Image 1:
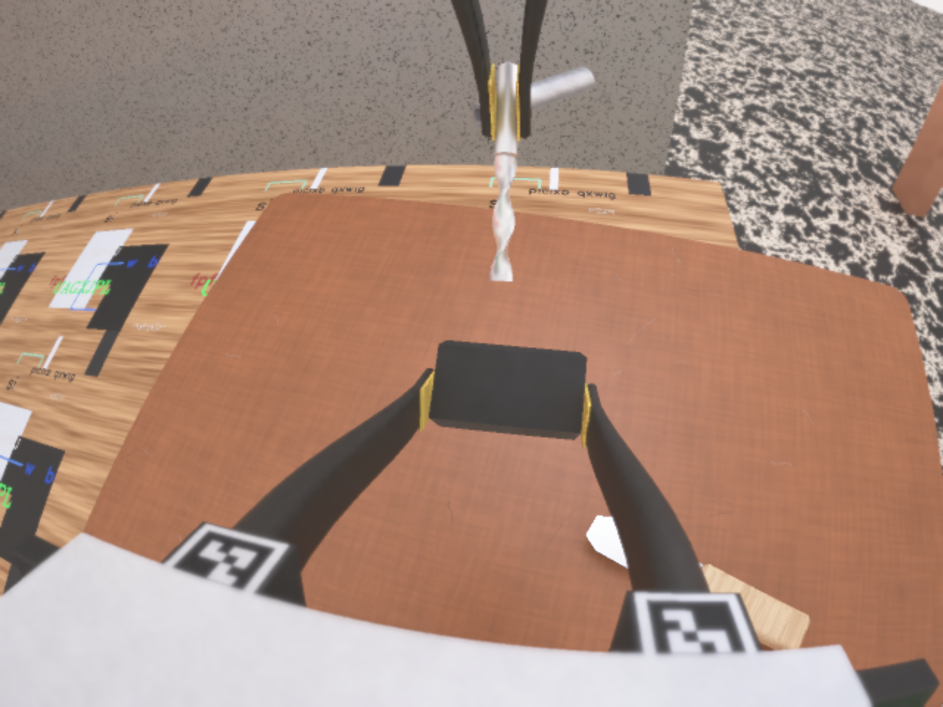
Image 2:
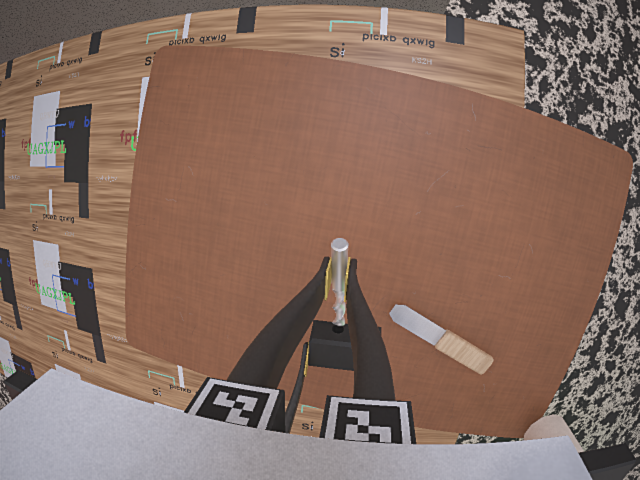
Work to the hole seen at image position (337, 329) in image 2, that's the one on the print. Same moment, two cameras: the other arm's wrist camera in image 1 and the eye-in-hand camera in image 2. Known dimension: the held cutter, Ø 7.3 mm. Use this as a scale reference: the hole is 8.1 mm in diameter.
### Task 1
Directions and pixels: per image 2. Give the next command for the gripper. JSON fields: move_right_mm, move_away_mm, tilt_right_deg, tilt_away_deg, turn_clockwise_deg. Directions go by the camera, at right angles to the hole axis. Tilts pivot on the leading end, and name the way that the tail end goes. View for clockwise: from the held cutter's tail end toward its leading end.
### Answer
{"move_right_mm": 0.0, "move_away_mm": 15.0, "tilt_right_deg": 2, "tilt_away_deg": 20, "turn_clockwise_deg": 0}
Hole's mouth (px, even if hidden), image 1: [496, 353]
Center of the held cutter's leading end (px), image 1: [501, 281]
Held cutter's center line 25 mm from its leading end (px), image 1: [504, 202]
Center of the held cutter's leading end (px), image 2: [338, 323]
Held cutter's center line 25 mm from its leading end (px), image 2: [339, 301]
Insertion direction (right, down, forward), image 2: [-0.04, 0.86, 0.50]
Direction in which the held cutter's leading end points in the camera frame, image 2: [0.04, 0.64, 0.77]
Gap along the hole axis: 19.6 mm
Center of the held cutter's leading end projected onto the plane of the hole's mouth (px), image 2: [336, 345]
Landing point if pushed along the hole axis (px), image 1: [494, 340]
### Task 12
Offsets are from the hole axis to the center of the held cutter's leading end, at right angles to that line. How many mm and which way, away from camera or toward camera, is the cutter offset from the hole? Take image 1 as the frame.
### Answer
15.0 mm toward the camera.
